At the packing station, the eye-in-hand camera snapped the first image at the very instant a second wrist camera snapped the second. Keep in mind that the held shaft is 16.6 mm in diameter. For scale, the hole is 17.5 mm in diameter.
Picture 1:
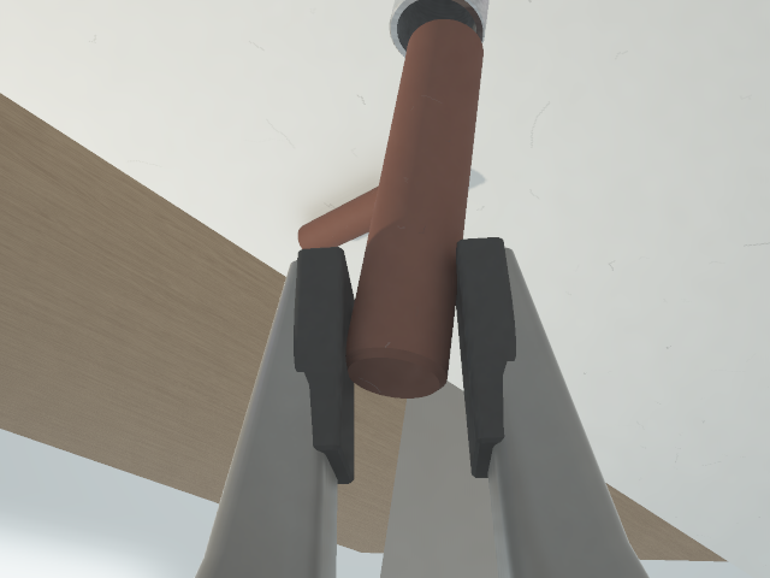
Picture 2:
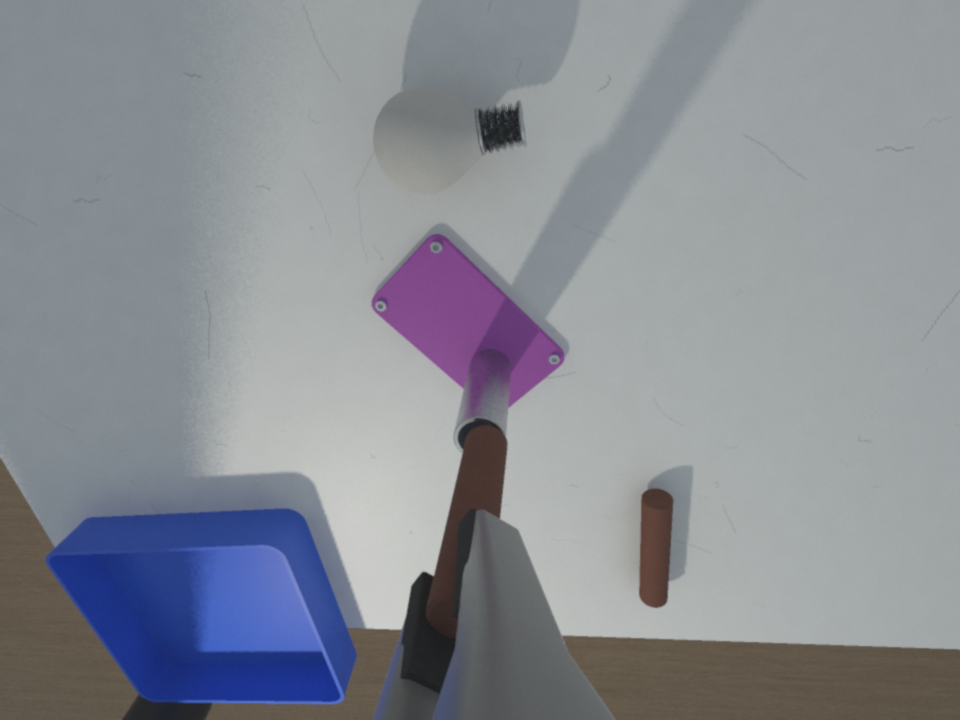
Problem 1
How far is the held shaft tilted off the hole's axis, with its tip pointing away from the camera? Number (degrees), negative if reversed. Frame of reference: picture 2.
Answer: 1
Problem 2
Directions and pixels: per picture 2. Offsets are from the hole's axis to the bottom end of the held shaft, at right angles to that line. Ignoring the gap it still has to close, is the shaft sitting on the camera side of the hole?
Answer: Yes
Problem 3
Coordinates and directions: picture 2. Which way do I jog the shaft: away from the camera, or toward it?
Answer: away
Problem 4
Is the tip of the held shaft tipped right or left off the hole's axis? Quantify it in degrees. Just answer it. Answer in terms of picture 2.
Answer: 1 degree right
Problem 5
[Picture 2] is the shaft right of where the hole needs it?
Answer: yes
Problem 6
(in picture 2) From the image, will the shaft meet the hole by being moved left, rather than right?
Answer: Yes
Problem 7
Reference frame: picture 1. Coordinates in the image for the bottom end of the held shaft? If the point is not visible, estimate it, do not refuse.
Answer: [445, 49]
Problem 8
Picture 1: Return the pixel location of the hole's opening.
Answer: [436, 32]
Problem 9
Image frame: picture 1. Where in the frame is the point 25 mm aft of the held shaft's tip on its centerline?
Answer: [432, 130]
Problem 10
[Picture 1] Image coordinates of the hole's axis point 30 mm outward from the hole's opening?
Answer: [418, 133]
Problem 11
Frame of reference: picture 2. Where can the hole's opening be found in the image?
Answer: [479, 439]
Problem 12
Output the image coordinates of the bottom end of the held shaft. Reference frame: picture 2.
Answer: [486, 442]
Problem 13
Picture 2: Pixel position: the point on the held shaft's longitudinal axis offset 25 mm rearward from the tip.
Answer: [479, 483]
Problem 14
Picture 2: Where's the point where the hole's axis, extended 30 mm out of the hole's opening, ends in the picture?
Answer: [471, 490]
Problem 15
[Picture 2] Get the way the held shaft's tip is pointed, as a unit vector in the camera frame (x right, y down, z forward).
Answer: [0.11, -0.43, 0.89]
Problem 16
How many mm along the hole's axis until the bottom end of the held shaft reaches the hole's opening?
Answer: 2.5 mm
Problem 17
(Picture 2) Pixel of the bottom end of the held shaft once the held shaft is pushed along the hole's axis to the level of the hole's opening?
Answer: [487, 438]
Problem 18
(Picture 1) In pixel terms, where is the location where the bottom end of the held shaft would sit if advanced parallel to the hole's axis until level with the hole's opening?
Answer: [446, 41]
